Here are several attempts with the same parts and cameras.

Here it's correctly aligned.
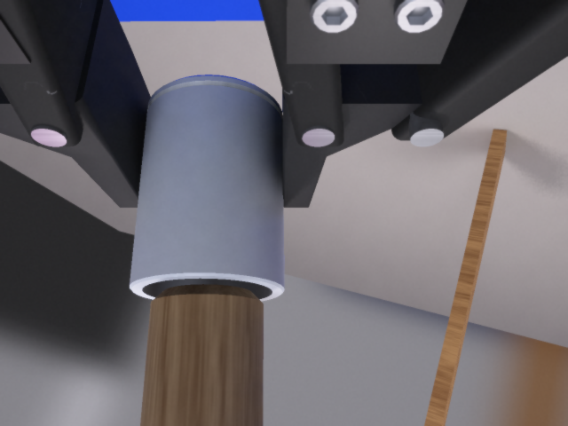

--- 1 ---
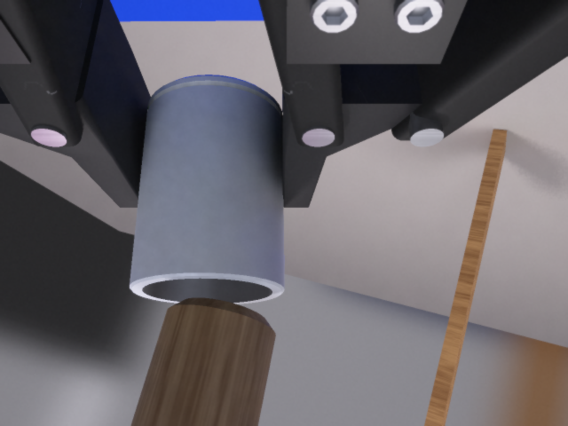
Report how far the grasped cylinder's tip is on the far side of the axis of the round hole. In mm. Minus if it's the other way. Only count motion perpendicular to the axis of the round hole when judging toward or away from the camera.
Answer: 1.0
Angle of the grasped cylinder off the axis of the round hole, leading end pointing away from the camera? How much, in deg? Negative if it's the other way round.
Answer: 7
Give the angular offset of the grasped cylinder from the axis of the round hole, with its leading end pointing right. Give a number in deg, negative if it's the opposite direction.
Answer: 12
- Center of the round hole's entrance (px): x=208, y=292
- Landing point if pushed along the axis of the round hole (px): x=224, y=293
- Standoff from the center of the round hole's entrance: 3.6 mm

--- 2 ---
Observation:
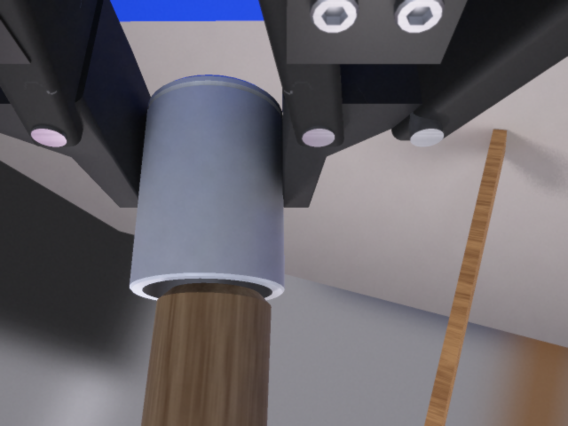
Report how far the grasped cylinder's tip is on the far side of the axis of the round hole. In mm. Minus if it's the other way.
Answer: -1.7
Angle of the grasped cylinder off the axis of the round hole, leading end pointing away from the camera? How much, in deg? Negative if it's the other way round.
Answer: 2
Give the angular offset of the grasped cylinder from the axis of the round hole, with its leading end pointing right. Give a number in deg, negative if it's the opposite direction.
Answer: 2
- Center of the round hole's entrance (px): x=208, y=292
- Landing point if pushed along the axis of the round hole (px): x=215, y=290
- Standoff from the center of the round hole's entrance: 0.5 mm

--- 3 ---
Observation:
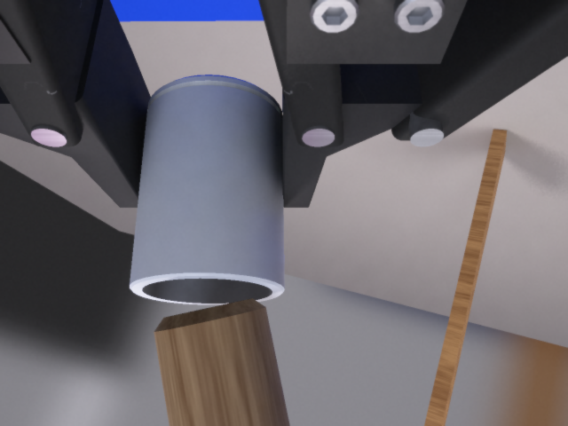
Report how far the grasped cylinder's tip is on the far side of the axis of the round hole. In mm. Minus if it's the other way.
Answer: -0.3
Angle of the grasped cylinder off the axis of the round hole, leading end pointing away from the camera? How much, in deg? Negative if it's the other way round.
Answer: -9
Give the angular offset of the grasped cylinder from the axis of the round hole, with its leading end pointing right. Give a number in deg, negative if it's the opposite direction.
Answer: -13
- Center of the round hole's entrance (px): x=208, y=292
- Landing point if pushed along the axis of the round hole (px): x=209, y=292
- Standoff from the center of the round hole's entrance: 2.8 mm

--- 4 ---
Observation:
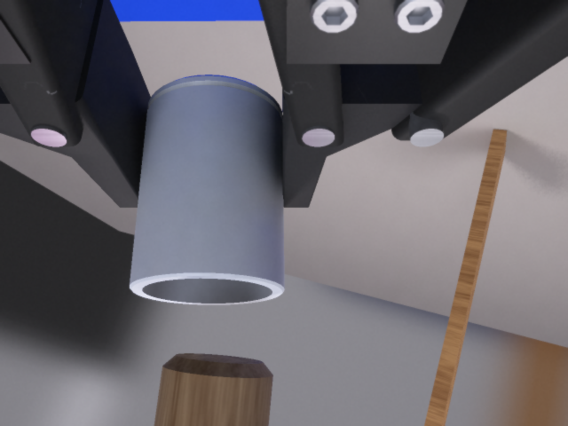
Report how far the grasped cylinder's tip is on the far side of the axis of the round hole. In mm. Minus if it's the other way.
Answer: 4.4
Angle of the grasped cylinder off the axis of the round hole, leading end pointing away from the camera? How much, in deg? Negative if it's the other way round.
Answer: -8
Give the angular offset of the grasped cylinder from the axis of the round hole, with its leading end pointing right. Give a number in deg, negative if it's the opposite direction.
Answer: 5
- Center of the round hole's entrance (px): x=208, y=292
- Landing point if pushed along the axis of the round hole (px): x=222, y=297
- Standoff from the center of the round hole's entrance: 11.1 mm

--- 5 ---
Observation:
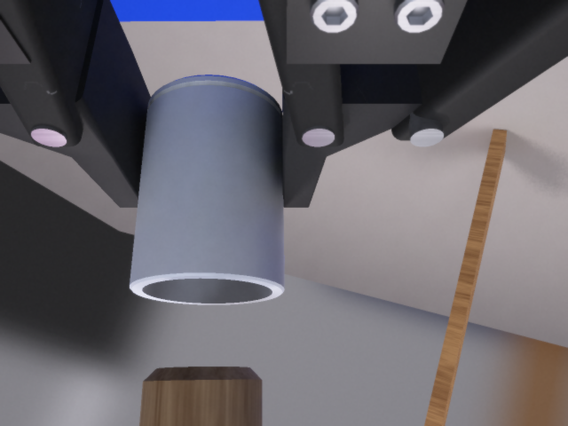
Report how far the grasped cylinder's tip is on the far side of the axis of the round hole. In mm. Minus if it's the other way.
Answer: 0.1
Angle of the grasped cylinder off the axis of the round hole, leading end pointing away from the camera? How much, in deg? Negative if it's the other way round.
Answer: -1
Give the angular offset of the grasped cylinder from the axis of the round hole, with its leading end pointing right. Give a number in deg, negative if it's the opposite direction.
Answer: 0
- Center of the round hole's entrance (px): x=208, y=292
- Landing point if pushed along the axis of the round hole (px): x=207, y=292
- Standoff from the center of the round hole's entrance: 13.0 mm

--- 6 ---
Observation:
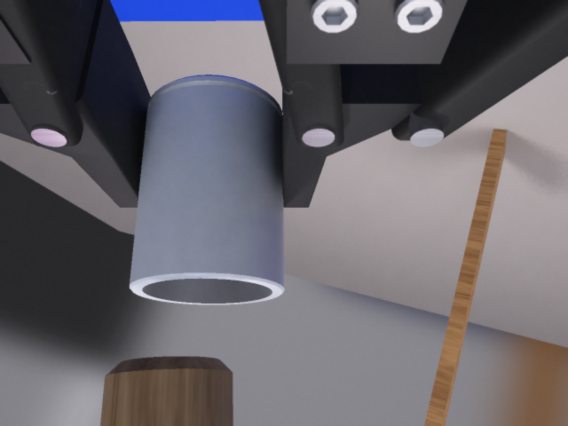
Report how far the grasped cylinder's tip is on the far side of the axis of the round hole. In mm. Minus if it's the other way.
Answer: -4.1
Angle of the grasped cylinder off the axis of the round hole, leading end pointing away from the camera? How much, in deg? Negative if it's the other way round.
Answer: 3
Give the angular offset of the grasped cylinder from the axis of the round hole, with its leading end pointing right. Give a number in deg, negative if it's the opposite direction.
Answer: -2
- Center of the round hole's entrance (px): x=208, y=292
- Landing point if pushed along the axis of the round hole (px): x=176, y=287
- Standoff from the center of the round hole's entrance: 12.2 mm

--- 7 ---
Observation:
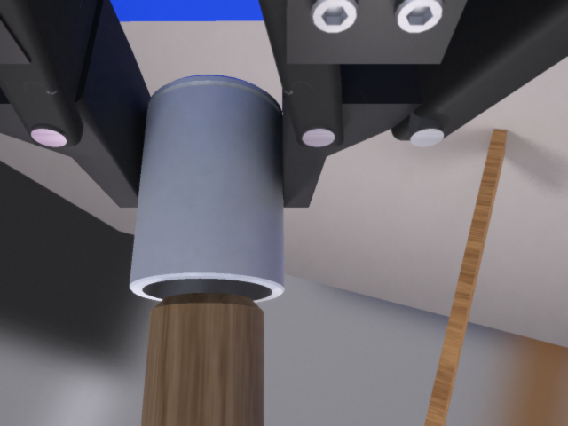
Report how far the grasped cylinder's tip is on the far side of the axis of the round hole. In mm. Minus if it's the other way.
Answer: 0.0
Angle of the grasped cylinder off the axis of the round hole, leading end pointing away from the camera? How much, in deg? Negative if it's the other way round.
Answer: 0
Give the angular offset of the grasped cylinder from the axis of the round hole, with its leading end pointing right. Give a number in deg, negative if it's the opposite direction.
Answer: 0
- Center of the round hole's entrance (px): x=208, y=292
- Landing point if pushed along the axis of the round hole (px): x=208, y=292
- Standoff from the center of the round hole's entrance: 1.6 mm
